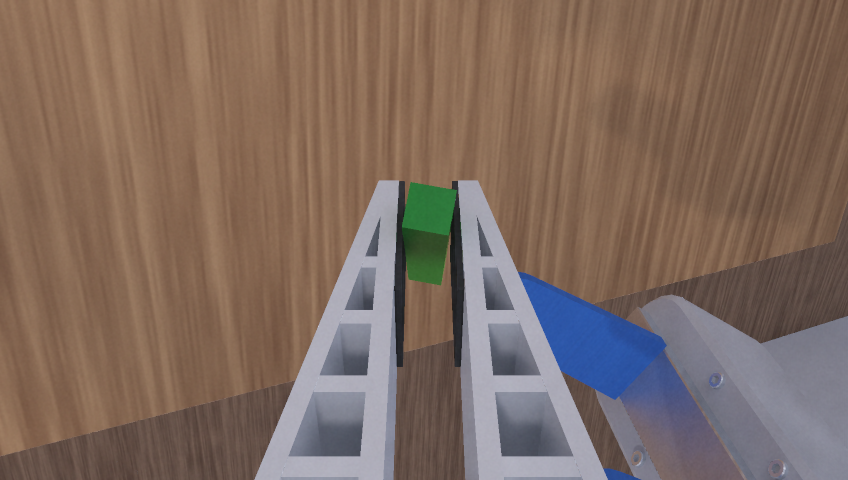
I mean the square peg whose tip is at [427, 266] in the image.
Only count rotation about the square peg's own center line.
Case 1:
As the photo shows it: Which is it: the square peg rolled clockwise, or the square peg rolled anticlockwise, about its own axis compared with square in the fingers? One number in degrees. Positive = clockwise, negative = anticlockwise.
10.5

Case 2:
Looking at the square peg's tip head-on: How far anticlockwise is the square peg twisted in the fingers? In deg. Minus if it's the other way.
10.5

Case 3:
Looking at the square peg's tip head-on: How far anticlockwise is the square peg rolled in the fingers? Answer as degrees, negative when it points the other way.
10.5
